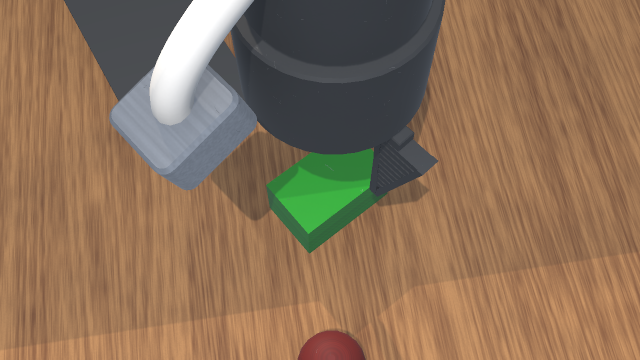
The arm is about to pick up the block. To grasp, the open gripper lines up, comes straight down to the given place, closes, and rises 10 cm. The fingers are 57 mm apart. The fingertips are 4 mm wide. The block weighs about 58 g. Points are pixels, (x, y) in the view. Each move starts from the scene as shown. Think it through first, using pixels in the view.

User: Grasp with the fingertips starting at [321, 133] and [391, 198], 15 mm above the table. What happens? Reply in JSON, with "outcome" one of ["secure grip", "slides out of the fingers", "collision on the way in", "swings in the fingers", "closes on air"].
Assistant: Way in: clear.
The fingers overlap it by 16 mm from their tips.
Width at the pads: 35 mm
Once gripped, the pads press on it head-on.
Weight: about 58 g
Center of mass: [329, 189], 22 mm horizontally from the middle of where it's gripped
The pads can hold that.
Answer: {"outcome": "secure grip"}

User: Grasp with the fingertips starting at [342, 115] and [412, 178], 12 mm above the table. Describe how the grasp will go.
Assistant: Way in: clear.
Between the pads: nothing. They close 8 mm to the side of it.
Answer: The fingers miss it, and close on air.

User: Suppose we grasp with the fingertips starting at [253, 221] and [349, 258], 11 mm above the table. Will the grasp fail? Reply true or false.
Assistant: Way in: clear.
The fingers overlap it by 20 mm from their tips.
They meet a corner or a slope.
That's too steep for friction to hold.
Answer: true

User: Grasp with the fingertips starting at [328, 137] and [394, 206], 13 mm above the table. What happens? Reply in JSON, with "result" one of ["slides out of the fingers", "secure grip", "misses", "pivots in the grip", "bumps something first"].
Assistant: Way in: clear.
The fingers overlap it by 18 mm from their tips.
Width at the pads: 35 mm
Once gripped, the pads press on it head-on.
Weight: about 58 g
Center of mass: [329, 189], 22 mm horizontally from the middle of where it's gripped
The pads can hold that.
Answer: {"result": "secure grip"}

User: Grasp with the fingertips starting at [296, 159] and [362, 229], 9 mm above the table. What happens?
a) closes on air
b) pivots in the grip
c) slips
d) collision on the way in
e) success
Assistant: Way in: clear.
The fingers overlap it by 21 mm from their tips.
Width at the pads: 36 mm
Once gripped, the pads press on it head-on.
Weight: about 58 g
Center of mass: [329, 189], 1 mm horizontally from the middle of where it's gripped
The pads can hold that.
Answer: e
